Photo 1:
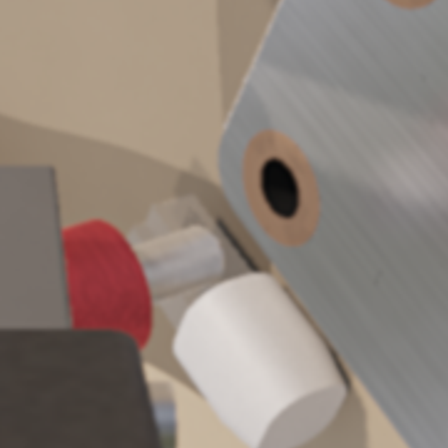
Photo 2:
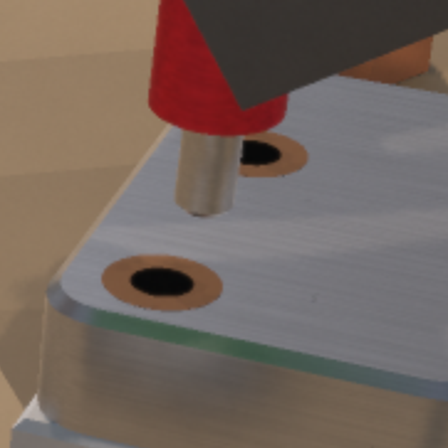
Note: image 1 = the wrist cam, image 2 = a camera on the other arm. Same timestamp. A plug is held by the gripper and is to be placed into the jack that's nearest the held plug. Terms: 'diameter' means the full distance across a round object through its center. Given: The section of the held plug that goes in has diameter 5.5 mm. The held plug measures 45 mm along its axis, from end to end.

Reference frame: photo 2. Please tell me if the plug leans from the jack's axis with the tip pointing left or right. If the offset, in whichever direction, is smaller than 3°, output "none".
none

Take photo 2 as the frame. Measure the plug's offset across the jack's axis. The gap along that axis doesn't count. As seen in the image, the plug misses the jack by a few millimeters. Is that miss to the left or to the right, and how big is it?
To the right, 3.0 mm

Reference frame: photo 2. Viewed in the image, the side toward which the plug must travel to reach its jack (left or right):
Left

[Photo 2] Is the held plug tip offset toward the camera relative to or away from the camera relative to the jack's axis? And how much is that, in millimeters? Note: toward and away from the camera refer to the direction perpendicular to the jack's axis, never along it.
2.5 mm toward

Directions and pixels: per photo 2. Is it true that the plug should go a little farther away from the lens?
Yes

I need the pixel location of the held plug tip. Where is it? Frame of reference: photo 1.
(211, 252)

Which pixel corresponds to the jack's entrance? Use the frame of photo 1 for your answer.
(280, 188)

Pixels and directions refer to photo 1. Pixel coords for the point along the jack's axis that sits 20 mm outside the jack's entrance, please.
(103, 238)

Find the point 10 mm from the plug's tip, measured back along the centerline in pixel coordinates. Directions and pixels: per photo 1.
(121, 283)

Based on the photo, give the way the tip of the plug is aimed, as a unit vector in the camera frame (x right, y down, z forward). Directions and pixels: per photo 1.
[0.87, -0.21, 0.45]

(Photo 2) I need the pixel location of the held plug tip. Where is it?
(203, 208)

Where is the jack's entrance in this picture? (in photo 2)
(161, 282)

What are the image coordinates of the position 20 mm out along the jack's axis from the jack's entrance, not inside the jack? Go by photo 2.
(180, 97)

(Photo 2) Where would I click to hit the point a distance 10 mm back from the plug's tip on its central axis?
(215, 114)

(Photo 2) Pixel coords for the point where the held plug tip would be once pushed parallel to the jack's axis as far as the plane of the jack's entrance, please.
(193, 297)

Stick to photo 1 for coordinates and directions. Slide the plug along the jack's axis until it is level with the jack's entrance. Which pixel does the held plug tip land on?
(295, 227)
